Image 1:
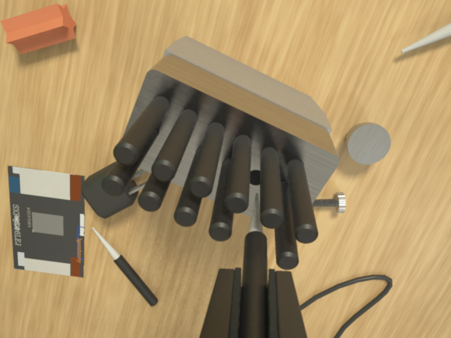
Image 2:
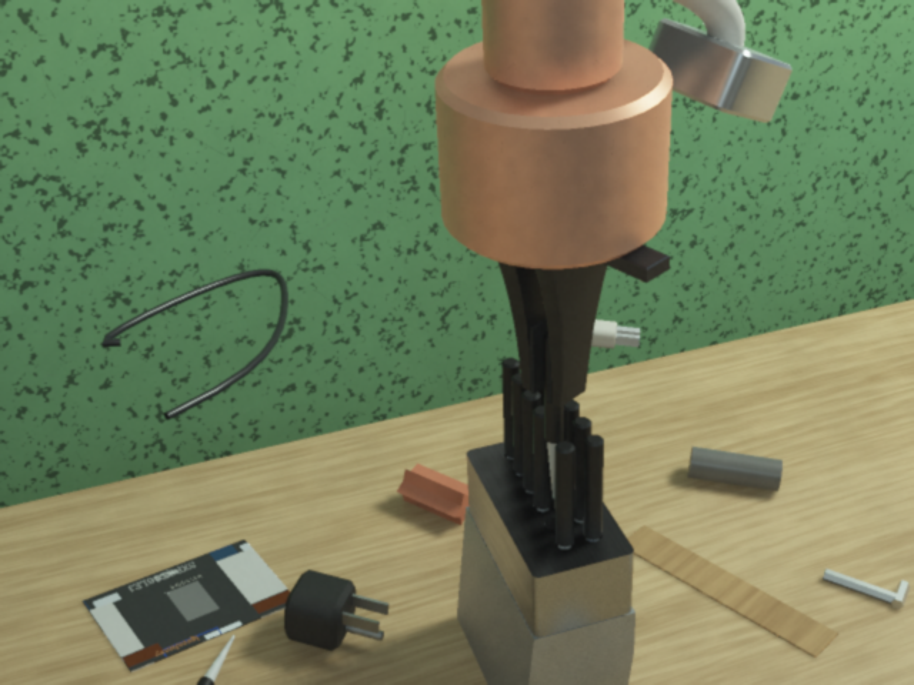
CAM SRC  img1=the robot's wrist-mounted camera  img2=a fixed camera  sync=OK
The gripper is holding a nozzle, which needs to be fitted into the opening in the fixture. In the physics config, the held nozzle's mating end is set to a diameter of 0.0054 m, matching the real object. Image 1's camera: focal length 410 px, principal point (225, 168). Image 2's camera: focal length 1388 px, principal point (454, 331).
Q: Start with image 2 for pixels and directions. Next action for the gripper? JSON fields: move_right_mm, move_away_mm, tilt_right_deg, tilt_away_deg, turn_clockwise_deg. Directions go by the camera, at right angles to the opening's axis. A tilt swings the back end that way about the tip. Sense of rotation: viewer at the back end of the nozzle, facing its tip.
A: {"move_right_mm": -0.4, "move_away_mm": 0.4, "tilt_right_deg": 0, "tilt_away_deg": 0, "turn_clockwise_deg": 0}
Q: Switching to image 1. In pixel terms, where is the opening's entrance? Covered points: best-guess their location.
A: (255, 177)
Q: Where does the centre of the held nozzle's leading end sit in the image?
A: (256, 194)
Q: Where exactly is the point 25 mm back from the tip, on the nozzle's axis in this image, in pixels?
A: (256, 230)
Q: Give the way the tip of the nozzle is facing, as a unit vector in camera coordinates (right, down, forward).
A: [0.08, -0.45, 0.89]
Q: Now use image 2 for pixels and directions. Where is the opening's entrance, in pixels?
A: (553, 523)
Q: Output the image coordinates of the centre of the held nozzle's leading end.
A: (554, 498)
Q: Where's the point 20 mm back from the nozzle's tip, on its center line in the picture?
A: (554, 459)
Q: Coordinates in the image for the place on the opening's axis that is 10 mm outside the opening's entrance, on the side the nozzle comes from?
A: (553, 504)
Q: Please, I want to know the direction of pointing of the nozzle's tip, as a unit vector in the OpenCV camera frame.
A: [0.04, 0.84, 0.55]
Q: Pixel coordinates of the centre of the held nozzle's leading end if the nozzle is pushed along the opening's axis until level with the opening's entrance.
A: (554, 524)
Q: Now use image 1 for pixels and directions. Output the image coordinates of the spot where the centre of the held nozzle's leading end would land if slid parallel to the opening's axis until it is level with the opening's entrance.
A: (257, 177)
